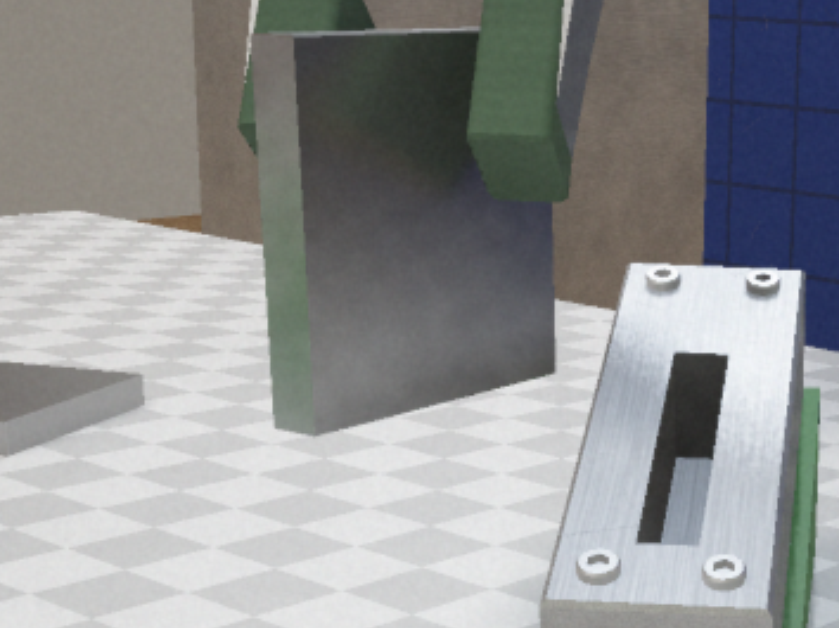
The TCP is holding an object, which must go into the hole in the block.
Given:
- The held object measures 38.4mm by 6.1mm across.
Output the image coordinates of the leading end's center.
x=424, y=399

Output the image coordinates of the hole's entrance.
x=685, y=441

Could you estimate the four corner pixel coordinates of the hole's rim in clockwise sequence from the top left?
x=674, y=351, x=729, y=354, x=699, y=546, x=635, y=543

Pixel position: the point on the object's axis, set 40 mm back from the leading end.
x=410, y=37

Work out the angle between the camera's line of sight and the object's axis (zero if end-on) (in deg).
77°

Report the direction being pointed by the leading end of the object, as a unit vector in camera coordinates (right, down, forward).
[-0.02, 0.97, 0.24]

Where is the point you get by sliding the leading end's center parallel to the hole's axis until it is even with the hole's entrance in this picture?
x=430, y=453

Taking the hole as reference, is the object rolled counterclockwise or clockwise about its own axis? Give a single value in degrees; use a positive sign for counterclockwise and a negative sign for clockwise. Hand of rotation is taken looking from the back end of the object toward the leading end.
-30

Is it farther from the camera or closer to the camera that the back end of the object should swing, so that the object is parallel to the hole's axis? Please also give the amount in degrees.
Closer, 20°

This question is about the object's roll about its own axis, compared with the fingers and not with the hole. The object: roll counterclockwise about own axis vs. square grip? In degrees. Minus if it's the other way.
-30
